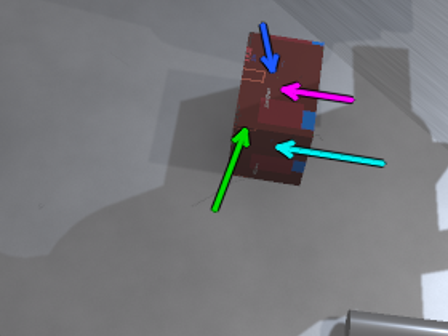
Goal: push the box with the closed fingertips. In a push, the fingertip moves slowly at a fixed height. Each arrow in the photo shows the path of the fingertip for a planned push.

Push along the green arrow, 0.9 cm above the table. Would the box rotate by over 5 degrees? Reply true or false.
true
